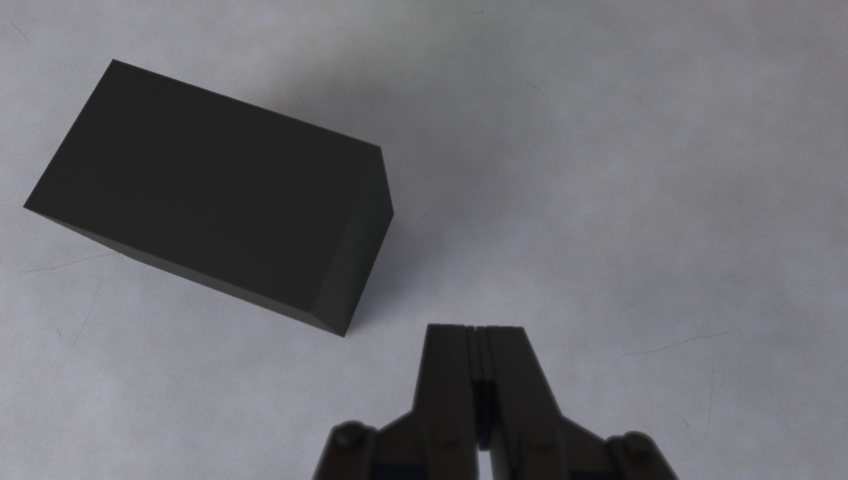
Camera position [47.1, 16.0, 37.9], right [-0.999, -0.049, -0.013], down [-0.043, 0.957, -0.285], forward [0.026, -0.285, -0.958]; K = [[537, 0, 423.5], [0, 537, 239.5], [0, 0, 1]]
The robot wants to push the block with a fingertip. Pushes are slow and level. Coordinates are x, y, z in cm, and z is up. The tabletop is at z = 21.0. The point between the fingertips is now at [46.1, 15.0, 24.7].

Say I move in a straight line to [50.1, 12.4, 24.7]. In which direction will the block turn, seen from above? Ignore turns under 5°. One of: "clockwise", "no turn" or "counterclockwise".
no turn

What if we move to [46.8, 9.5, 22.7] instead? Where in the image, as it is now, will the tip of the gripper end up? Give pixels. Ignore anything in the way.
[452, 180]

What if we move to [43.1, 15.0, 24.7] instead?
[602, 364]
